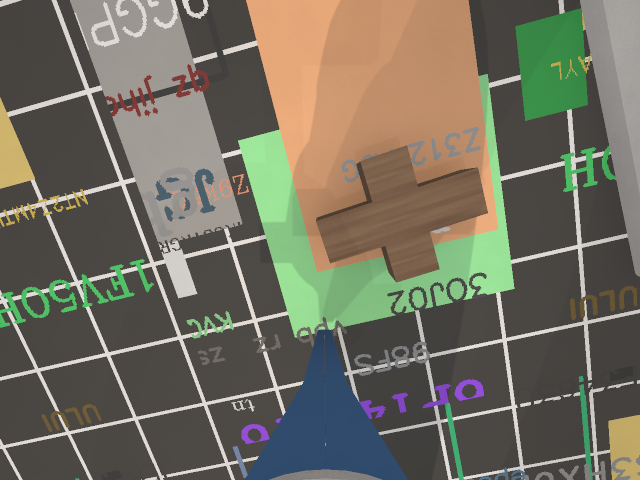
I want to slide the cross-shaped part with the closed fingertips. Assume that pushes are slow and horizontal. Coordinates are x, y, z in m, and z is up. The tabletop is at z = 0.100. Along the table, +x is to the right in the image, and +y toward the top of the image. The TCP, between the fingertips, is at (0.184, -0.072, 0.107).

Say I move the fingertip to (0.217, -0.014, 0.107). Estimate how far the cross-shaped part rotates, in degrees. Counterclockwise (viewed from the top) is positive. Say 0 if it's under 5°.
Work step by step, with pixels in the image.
The push goes from (324, 332) to (387, 231).
In the image, it goes mostly up.
The center of mass is at (396, 215).
The push's line passes through the center of mass.
Pushing up, through the center of mass, slides it with almost no turn.
Answer: 0

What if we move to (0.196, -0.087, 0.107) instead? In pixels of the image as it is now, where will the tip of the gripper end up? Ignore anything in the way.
(344, 358)
